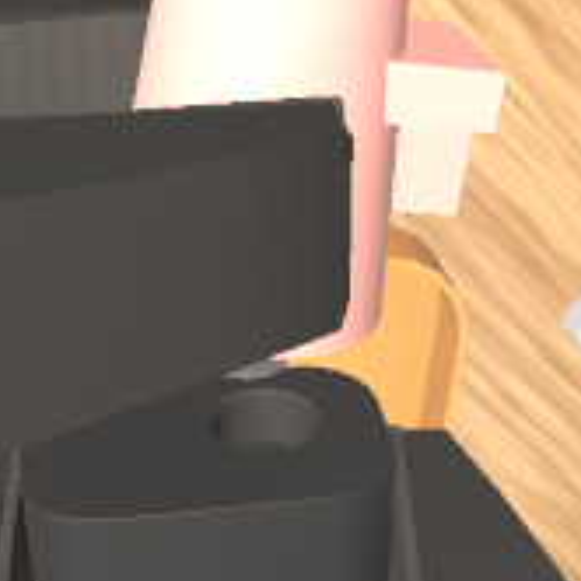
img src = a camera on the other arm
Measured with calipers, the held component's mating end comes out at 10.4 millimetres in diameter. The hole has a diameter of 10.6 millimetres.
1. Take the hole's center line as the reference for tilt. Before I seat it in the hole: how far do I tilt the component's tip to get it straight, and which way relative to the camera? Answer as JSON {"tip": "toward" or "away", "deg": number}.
{"tip": "away", "deg": 4}

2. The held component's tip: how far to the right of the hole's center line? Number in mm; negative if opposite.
-3

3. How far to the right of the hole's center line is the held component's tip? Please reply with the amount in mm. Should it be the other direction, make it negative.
-3

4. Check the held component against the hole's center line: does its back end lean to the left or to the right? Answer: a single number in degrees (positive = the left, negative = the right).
-8

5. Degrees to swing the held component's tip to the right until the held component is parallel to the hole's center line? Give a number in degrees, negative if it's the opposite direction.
+8

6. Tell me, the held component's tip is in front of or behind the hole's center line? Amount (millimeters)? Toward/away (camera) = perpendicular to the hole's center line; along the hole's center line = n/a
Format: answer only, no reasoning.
6 mm in front

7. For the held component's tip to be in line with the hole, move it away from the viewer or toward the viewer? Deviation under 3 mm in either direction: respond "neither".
Away

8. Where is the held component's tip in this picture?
(235, 352)

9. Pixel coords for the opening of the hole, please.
(264, 419)

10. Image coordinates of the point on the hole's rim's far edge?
(263, 390)

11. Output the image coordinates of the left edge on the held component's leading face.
(182, 346)

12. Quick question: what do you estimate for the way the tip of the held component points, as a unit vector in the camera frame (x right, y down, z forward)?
[-0.11, 0.86, 0.49]

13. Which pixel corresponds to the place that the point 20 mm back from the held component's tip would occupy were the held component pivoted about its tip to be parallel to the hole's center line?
(229, 154)

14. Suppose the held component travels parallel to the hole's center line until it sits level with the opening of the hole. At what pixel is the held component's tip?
(237, 456)
